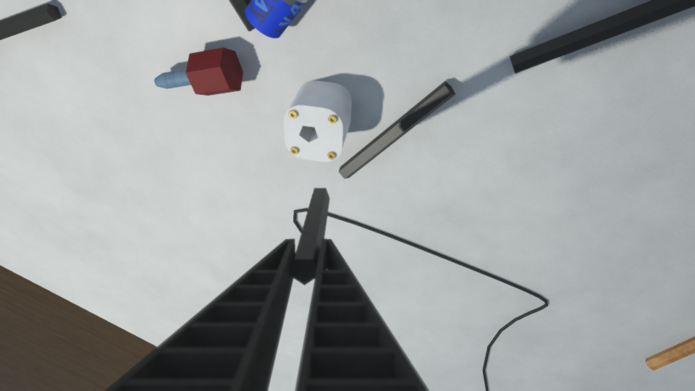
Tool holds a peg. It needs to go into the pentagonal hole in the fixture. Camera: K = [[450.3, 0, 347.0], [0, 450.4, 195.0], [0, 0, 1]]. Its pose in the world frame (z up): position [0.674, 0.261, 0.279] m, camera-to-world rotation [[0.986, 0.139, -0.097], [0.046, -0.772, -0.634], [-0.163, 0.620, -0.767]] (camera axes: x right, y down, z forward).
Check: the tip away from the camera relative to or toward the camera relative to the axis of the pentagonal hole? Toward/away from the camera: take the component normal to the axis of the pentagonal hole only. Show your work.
Tip at (320, 195), pentagonal hole at (308, 133)
Gap along the axis ≈ 36.4 mm
Pushed straight in, it lands at (334, 154)
Its miss has a component of 9.7 px away from the camera
Scale that way ≈ 1.52 px/mm
Offset = 9.7 / 1.52 = 6.4 mm
Answer: Away
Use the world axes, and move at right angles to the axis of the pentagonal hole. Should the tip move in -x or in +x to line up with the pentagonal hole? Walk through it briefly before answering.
Move right ≈ -16.9 mm, along [0.96, -0.30, 0.00]
Move away from the camera ≈ -6.4 mm, along [-0.30, -0.96, 0.00]
x: -16.9 × 0.96 + -6.4 × -0.3 = -14.3 mm
Answer: -x
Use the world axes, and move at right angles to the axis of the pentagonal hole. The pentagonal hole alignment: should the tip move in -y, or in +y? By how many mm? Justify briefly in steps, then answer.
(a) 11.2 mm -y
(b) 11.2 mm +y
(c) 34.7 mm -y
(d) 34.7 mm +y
Move right ≈ -16.9 mm, along [0.96, -0.30, 0.00]
Move away from the camera ≈ -6.4 mm, along [-0.30, -0.96, 0.00]
y: -16.9 × -0.3 + -6.4 × -0.96 = 11.2 mm
Answer: b
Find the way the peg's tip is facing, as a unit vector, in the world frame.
[-0.13, -0.40, -0.91]
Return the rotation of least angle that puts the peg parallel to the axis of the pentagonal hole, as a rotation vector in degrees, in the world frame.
[24, -8, 0]
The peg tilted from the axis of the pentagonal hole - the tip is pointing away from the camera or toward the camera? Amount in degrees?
Away, 25 degrees
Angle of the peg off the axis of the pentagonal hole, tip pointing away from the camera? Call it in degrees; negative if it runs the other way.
25
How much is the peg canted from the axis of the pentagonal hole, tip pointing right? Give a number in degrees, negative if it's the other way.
0
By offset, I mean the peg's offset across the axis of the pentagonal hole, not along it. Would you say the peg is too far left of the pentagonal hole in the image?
No
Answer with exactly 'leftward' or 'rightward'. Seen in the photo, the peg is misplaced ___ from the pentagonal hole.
rightward
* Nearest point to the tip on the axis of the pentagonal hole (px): (291, 173)
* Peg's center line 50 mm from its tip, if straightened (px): (294, 272)
